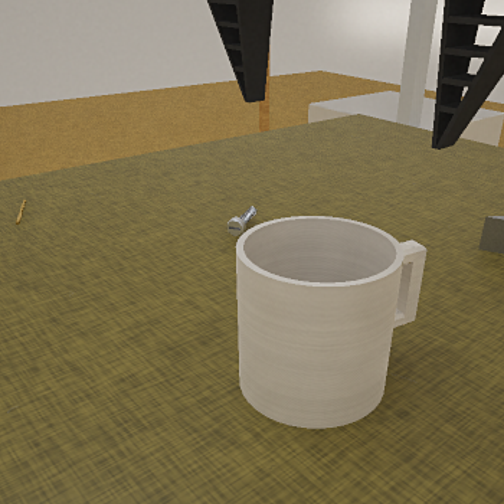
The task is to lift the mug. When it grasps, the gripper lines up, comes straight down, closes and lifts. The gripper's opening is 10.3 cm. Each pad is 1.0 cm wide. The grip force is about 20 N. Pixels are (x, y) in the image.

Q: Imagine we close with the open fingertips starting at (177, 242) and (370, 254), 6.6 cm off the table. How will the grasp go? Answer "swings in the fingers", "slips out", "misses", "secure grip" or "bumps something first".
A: bumps something first
